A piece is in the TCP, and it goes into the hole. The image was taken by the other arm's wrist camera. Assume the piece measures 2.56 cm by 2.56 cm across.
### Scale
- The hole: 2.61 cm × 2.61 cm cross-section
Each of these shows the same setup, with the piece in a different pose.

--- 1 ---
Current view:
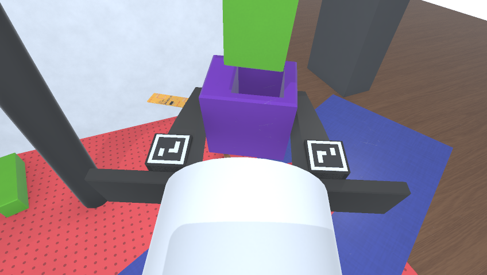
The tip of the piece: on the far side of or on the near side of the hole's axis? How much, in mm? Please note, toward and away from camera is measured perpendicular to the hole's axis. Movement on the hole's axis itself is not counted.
near side, 2 mm
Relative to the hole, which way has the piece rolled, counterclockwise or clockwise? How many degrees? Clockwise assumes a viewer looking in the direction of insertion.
0 deg
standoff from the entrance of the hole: 16 mm

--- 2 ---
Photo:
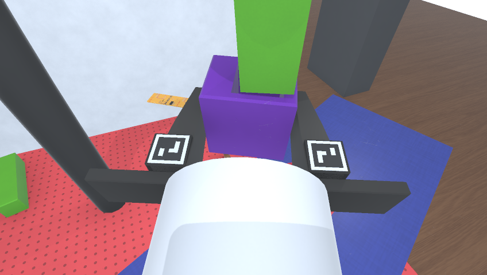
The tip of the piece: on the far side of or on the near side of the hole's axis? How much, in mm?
near side, 1 mm
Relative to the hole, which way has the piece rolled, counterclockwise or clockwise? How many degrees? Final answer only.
counterclockwise, 1 deg
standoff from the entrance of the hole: 2 mm

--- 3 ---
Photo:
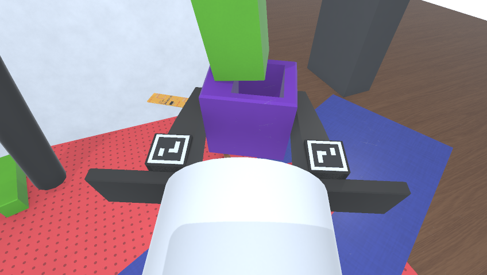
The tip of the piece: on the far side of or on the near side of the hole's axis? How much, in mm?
far side, 7 mm
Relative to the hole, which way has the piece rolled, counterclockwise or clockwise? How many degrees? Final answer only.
clockwise, 1 deg
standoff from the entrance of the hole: 2 mm

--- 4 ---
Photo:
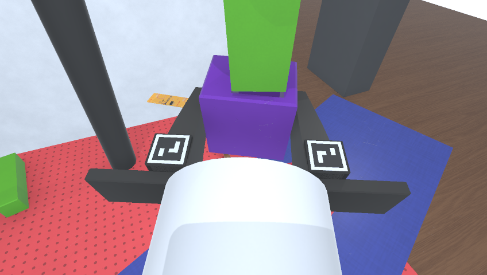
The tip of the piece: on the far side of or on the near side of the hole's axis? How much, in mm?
near side, 2 mm
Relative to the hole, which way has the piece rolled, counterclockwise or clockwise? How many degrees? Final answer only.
counterclockwise, 5 deg
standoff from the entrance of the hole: 3 mm
